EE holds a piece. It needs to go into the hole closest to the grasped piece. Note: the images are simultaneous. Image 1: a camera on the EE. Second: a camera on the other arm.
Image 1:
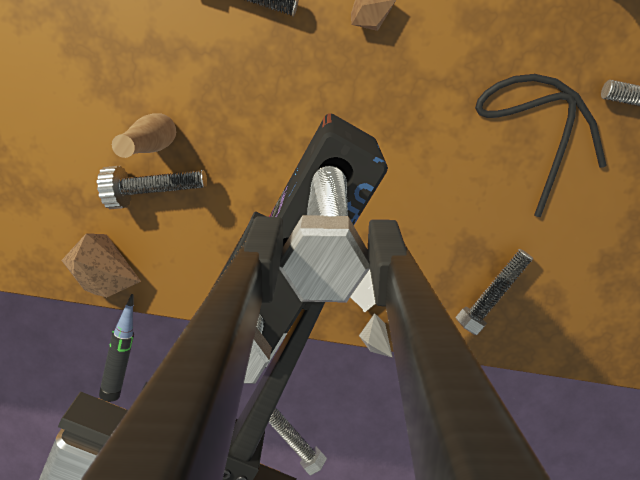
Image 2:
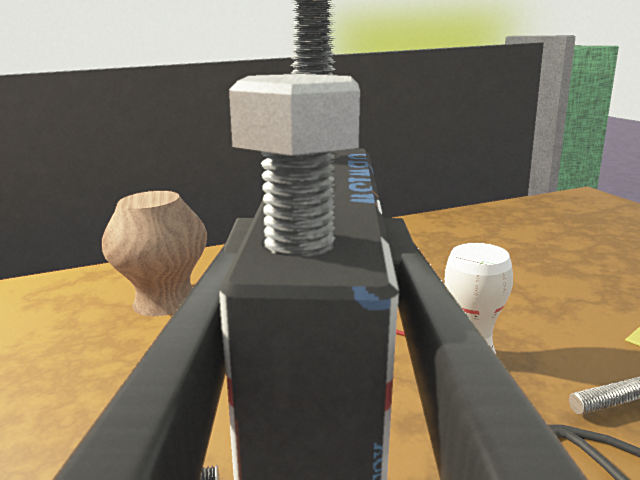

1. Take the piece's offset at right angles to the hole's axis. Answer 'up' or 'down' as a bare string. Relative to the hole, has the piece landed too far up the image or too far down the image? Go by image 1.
down
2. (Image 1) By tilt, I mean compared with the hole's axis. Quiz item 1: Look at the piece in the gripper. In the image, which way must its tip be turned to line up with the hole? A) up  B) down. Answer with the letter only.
B
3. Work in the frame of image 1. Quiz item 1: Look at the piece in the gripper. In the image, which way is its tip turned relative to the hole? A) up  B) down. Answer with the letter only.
A
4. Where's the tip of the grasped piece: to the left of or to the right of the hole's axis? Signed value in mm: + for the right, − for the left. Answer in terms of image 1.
-2.1
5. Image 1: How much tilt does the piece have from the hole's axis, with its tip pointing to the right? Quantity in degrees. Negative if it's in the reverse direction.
1
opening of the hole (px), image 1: (335, 175)
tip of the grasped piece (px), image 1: (329, 182)
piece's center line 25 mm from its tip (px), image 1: (327, 207)
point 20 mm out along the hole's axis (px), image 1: (336, 190)
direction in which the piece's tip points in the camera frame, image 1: [0.03, -0.40, 0.92]
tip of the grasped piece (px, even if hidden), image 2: (313, 142)
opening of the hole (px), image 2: (317, 155)
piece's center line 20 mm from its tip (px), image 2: (313, 67)
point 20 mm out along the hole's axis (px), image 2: (317, 83)
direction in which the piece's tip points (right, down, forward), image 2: [0.00, 0.92, 0.40]
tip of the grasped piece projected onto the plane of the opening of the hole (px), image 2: (313, 157)
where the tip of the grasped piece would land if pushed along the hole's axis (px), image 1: (329, 179)
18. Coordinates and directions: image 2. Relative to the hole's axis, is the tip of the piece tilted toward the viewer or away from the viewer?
away
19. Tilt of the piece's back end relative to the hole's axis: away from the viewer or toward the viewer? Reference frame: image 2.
toward
